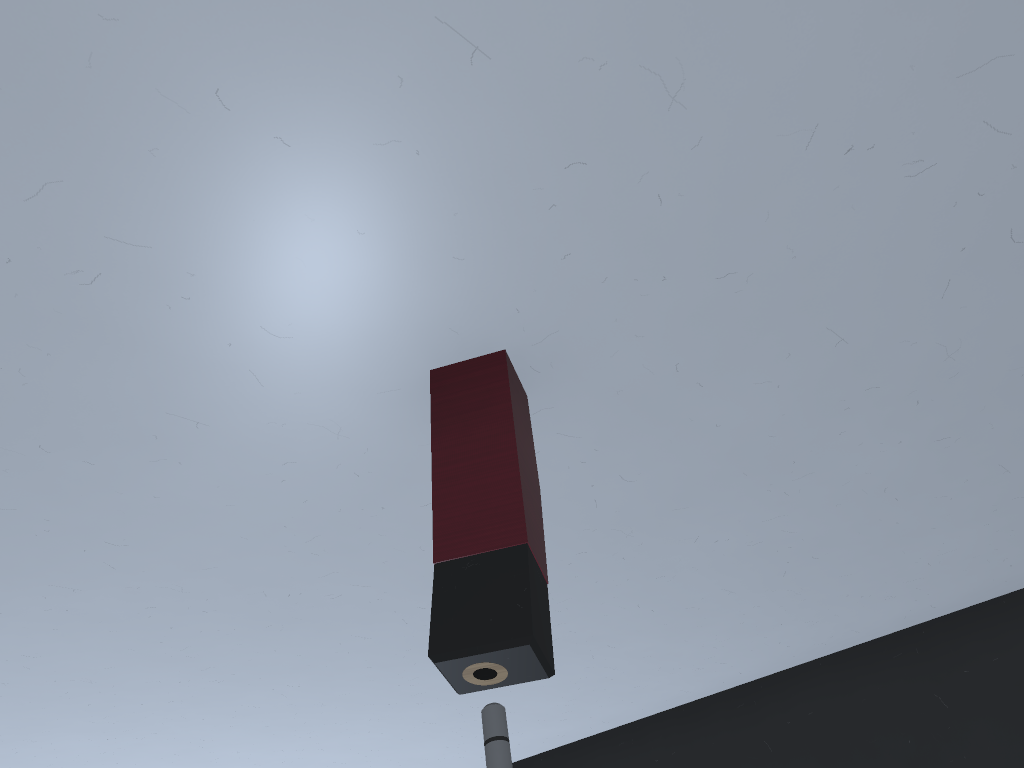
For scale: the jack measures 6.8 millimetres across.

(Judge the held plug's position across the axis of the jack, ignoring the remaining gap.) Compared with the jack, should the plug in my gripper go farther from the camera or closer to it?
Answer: It should go farther from the camera.
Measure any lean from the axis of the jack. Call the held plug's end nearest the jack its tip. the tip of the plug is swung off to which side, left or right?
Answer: left
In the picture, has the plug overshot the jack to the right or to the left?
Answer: It has overshot to the right.
